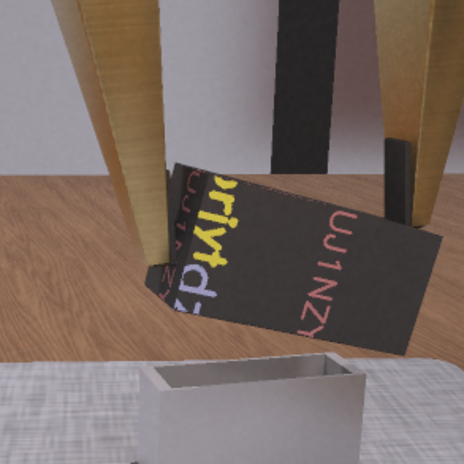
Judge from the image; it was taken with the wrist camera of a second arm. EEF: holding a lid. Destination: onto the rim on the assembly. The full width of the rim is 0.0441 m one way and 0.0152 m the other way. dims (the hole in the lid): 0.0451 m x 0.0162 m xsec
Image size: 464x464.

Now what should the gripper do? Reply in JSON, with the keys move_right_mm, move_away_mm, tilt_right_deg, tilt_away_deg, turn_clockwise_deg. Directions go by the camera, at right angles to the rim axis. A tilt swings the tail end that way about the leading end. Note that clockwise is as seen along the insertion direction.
{"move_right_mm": -3.8, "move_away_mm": 6.3, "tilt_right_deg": -13, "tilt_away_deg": -6, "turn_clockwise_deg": 0}
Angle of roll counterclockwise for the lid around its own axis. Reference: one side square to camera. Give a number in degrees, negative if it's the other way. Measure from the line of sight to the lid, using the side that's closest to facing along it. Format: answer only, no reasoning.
+26.0
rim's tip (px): (253, 370)
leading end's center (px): (274, 321)
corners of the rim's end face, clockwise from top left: (139, 366), (334, 352), (366, 373), (159, 391)
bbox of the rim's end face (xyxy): [139, 352, 366, 391]
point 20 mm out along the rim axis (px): (257, 274)
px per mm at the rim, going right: 4.9
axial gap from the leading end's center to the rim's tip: 0.0123 m
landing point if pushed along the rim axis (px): (271, 381)
